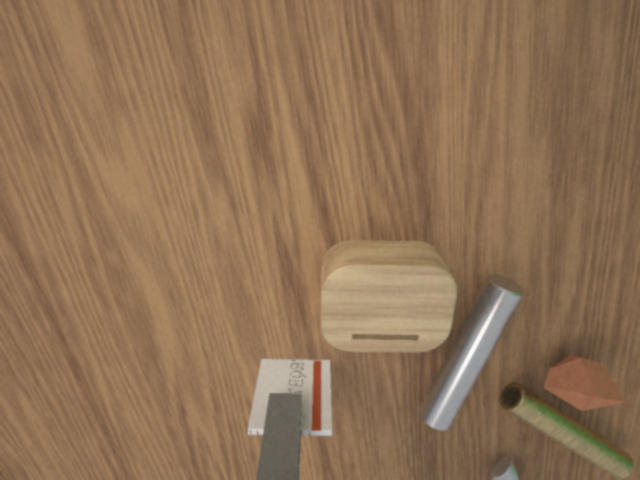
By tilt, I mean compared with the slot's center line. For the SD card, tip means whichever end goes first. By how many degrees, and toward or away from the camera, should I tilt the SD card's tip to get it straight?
2 degrees, toward the camera.
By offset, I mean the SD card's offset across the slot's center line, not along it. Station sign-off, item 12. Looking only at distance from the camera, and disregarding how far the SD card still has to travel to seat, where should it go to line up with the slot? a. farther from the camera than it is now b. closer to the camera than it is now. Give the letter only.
b
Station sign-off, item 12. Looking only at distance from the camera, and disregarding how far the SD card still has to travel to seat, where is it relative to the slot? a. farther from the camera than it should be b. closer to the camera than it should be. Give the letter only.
a
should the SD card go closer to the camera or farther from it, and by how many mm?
closer to the camera, 1.2 mm
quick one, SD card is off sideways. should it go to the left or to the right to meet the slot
to the right
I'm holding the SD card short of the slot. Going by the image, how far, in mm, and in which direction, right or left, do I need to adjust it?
32.8 mm, right
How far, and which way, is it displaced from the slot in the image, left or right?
32.8 mm left
